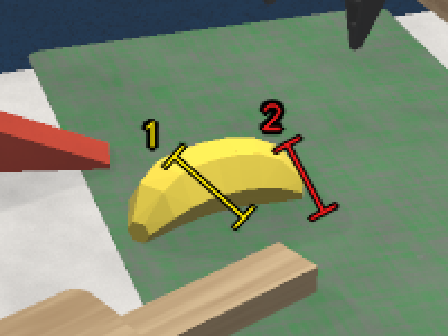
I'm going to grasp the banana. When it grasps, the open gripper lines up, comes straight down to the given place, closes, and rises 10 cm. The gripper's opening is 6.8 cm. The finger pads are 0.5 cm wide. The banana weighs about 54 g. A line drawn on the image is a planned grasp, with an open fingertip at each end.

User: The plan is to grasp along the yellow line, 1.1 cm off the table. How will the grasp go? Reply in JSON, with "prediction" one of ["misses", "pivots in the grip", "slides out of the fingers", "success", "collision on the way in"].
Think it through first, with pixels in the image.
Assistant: Open fingertips: (174, 156) and (243, 217)
Way in: clear.
The fingers overlap it by 2.0 cm from their tips.
Width at the pads: 3.4 cm
Once gripped, the pads press on it head-on.
Weight: about 54 g
Center of mass: (211, 182), 0.3 cm horizontally from the middle of where it's gripped
The pads can hold that.
Answer: {"prediction": "success"}
